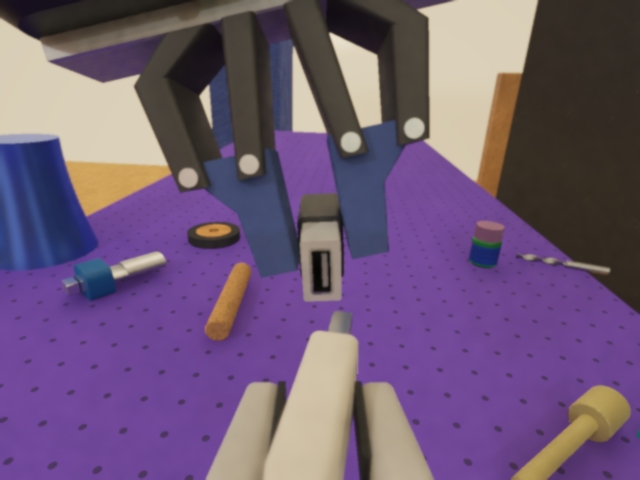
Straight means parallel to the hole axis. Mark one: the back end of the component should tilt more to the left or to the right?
right
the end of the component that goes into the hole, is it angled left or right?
right
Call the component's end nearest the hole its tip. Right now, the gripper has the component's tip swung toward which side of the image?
Right
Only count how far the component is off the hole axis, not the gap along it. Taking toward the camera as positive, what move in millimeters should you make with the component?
10 mm
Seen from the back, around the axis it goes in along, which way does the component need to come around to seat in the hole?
Counterclockwise
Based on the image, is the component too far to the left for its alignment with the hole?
No
